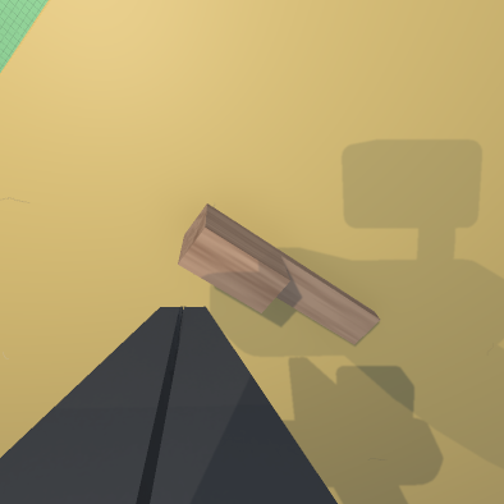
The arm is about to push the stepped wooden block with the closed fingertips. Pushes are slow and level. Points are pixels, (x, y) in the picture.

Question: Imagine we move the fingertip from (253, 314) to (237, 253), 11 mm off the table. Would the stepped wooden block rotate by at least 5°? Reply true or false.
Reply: true
